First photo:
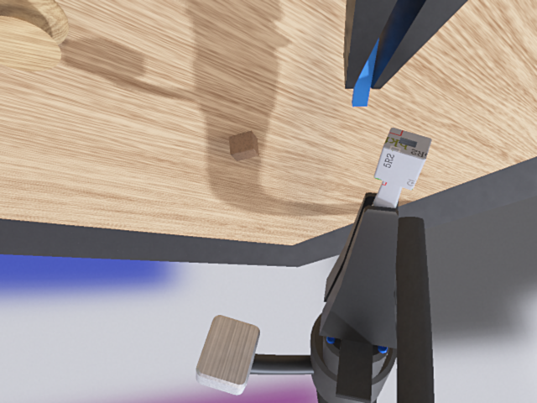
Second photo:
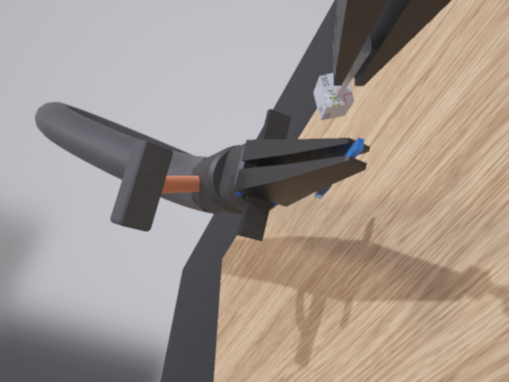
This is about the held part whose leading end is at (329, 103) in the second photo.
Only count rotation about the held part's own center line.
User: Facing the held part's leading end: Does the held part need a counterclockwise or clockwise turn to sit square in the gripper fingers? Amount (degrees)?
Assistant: 14 degrees counterclockwise

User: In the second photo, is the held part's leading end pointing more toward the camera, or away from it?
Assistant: Away
